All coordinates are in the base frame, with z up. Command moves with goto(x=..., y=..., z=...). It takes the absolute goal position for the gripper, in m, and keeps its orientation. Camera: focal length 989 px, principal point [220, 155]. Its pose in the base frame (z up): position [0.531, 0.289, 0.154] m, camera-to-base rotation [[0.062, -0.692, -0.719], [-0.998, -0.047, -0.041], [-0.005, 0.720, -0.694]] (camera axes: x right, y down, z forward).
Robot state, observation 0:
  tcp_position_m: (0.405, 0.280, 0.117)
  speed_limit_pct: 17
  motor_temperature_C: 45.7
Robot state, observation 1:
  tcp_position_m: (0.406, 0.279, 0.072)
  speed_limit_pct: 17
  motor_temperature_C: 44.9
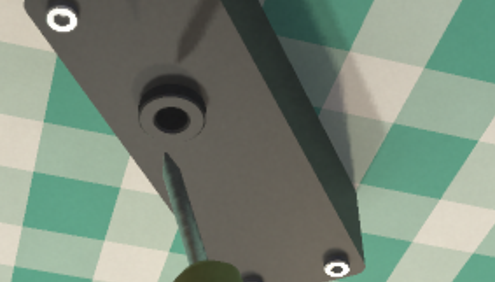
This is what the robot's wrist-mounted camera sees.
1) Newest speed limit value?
17%

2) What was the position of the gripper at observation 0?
(0.405, 0.280, 0.117)
